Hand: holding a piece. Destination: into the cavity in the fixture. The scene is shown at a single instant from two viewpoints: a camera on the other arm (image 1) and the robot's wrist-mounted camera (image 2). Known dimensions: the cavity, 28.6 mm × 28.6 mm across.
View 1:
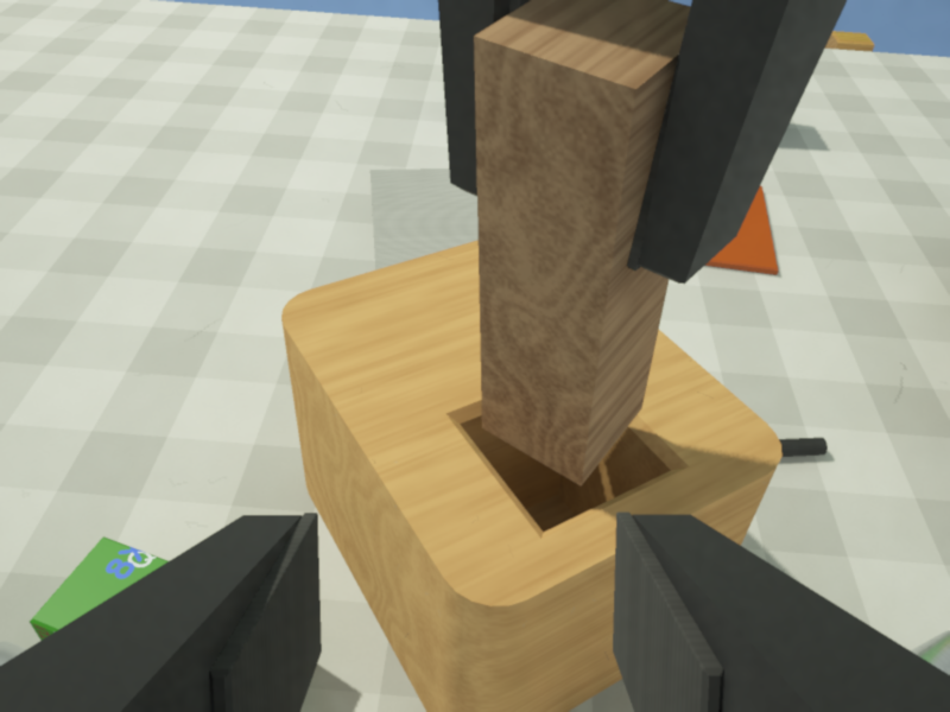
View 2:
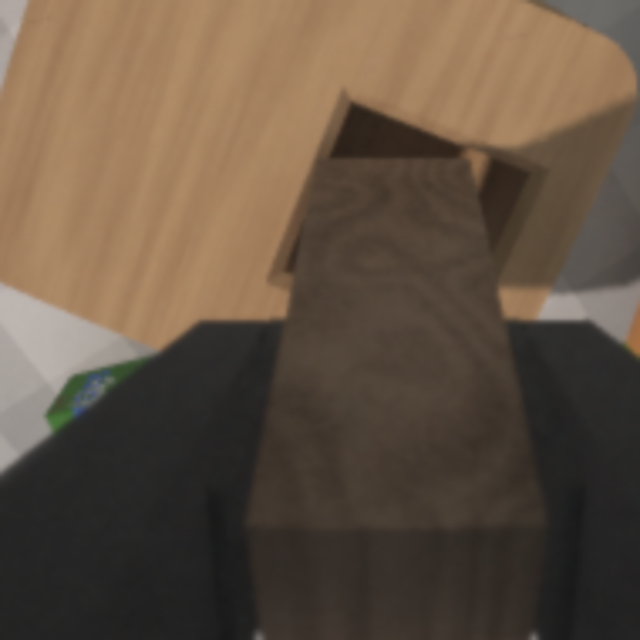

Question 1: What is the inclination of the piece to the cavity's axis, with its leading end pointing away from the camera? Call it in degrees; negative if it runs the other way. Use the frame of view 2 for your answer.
-6
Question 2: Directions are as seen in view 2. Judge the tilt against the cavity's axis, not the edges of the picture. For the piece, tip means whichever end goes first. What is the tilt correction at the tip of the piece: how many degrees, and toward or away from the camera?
6° away from the camera
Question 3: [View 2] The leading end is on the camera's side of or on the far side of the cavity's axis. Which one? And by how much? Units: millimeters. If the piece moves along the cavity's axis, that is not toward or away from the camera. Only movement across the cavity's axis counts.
1.3 mm to the camera's side
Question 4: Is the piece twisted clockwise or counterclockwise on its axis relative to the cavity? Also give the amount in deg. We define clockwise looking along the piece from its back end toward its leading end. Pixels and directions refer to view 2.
22° counterclockwise
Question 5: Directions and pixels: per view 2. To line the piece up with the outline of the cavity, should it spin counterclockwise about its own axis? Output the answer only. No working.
no
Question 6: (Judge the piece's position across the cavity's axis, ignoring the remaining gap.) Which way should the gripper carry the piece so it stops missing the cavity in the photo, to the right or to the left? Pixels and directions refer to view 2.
It should carry it to the right.
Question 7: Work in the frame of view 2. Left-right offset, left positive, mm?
1.7 mm
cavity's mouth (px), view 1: (564, 439)
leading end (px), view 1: (562, 418)
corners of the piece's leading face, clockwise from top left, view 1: (546, 359), (641, 408), (580, 486), (481, 427)
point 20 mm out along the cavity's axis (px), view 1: (578, 360)
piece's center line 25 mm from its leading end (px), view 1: (572, 322)
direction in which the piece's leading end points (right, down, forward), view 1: [0.02, 0.68, 0.73]
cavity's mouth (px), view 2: (405, 227)
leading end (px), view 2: (393, 227)
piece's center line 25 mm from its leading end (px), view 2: (394, 314)
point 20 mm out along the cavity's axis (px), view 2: (407, 276)
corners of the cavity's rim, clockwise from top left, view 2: (350, 103), (532, 176), (455, 341), (281, 276)
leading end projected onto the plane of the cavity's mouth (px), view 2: (393, 219)
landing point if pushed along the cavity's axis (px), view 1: (560, 431)
